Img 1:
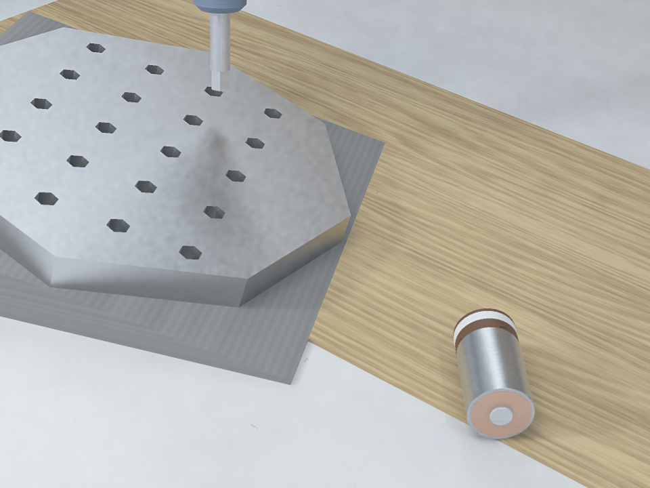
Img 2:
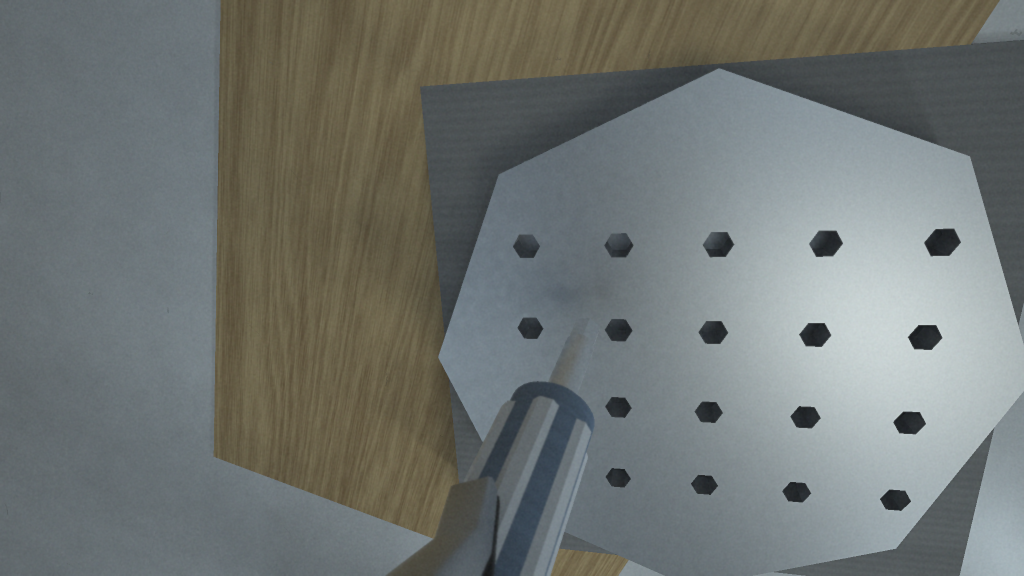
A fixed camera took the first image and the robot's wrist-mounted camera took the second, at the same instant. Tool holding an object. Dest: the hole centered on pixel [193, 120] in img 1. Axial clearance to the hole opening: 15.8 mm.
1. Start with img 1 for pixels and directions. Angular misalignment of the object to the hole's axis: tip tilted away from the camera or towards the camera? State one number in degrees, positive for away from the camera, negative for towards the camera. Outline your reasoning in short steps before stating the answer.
If it were straight, the object would be seen about 61° from end-on
It's seen about 75° from end-on
Its tail end leans 75 - 61 = 14° away from the camera, so its tip points towards the camera
=> -14
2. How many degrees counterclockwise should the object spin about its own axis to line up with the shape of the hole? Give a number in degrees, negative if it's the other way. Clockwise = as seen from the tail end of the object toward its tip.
-14
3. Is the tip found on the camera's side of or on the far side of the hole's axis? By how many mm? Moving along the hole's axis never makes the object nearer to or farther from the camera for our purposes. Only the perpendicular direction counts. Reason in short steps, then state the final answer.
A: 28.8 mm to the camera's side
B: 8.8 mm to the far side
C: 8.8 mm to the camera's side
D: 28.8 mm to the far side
Img 1: tip at (220, 89), hole at (193, 120)
Img 2: tip at (587, 327), hole at (618, 330)
Let g be the gap along the axis, d the offset away from img 1's camera, and s the offset to the right in img 1
s ≈ 9.1 mm
In img 1 it looks 18.0 mm out along the axis: 0.86 g + 0.51 d = 18.0
In img 2 it looks -10.6 mm across the axis (right is positive): -0.97 d - 0.23 s = -10.6
Solving: g = 15.7 mm, d = 8.8 mm
=> B
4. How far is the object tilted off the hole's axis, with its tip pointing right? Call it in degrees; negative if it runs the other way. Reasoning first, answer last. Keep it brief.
Tip at (220, 89)
30 mm back along its center line: (220, 27)
If it were straight, that would be at (234, 35)
The difference has a component of 15.4 px left
At about 2.12 px/mm, that's 15.4 / 2.12 = 7.3 mm
Its tail end leans asin(7.3 / 30) = 14° that way, so its tip points right
=> 14
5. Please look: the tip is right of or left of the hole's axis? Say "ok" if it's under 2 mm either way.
Right
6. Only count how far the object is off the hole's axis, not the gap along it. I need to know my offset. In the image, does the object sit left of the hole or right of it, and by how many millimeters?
Right of it, 9.1 mm
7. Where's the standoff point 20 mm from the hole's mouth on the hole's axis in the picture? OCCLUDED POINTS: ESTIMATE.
(201, 85)
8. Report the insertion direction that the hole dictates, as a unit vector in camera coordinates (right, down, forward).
[-0.27, 0.77, 0.57]
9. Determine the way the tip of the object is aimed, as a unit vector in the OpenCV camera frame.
[-0.03, 0.92, 0.38]
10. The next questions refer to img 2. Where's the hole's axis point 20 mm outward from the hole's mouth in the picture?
(617, 352)
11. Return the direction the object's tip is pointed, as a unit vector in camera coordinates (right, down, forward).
[0.36, -0.56, 0.74]
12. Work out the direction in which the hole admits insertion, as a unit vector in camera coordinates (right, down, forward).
[0.21, -0.31, 0.93]
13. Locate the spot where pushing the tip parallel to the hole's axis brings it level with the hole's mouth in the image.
(590, 311)
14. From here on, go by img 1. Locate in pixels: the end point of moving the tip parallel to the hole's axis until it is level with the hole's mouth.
(213, 116)
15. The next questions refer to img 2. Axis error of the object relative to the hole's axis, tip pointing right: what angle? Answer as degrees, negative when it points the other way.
9
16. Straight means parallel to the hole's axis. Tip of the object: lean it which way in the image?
Left
